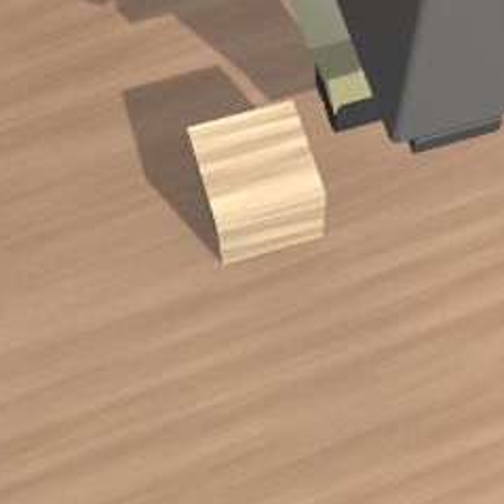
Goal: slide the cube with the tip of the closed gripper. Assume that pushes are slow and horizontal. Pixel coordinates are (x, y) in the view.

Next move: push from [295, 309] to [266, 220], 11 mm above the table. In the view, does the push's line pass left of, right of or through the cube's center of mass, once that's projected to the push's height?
Through it

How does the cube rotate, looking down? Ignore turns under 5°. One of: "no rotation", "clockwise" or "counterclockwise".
no rotation
